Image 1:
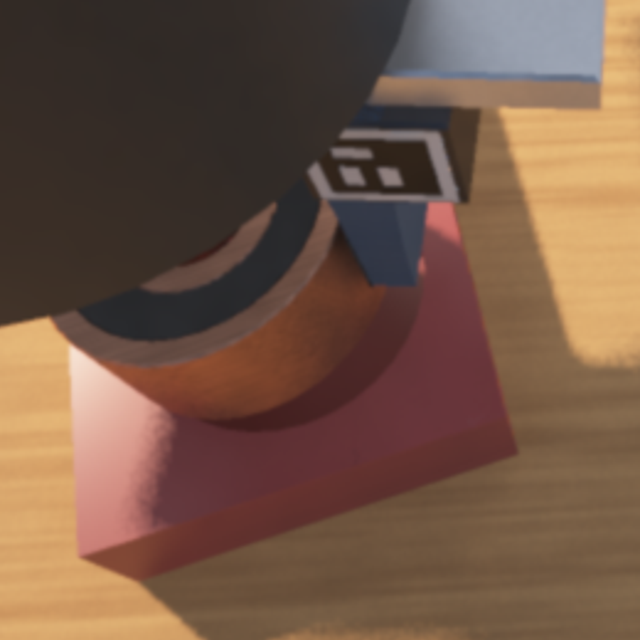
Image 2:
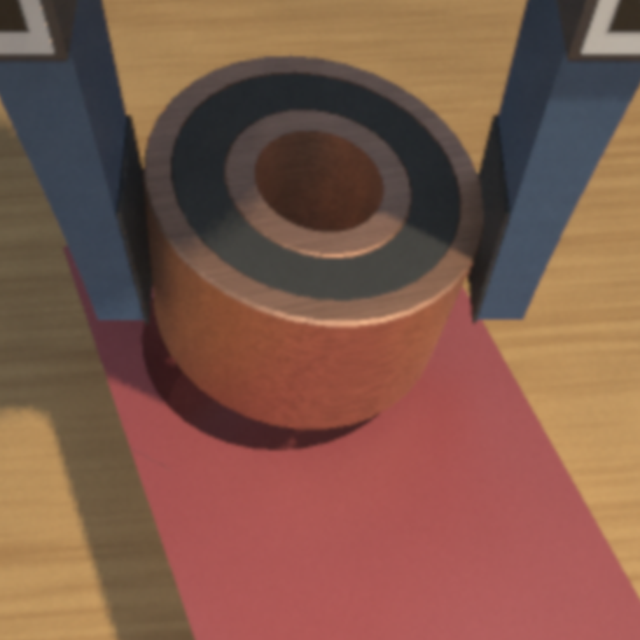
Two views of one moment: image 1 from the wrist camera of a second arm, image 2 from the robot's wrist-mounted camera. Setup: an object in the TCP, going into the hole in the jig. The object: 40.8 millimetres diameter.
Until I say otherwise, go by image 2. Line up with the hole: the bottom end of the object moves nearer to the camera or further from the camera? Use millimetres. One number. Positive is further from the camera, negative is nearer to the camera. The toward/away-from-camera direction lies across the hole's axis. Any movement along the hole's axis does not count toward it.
-0.2
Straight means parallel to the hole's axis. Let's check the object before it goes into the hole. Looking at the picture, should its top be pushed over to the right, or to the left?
Left
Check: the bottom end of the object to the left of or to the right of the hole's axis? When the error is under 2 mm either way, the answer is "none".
right
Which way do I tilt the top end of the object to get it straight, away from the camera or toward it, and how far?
Away from the camera, 2 degrees
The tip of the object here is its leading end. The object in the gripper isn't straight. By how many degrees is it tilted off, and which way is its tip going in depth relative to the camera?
2°, tip away from the camera
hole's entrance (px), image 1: (283, 287)
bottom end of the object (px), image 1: (252, 275)
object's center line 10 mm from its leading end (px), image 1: (222, 243)
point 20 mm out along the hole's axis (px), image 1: (242, 229)
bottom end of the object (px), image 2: (298, 306)
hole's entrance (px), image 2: (278, 334)
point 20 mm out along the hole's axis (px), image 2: (274, 209)
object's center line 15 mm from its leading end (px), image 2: (314, 211)
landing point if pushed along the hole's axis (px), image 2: (298, 333)
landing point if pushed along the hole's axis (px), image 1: (262, 289)
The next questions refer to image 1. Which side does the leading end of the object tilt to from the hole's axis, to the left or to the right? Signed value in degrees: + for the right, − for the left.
7
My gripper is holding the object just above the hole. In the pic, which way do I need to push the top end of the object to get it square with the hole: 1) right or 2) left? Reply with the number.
1
